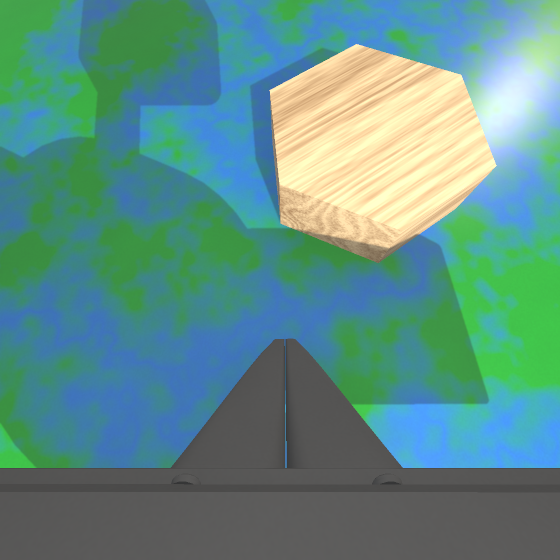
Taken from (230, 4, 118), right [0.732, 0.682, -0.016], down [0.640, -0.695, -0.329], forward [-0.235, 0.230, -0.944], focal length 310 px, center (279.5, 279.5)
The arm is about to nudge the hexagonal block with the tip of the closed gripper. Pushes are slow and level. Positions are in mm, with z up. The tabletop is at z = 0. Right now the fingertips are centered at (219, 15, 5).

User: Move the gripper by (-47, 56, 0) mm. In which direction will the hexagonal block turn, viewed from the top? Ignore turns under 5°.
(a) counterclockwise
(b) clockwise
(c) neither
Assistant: b
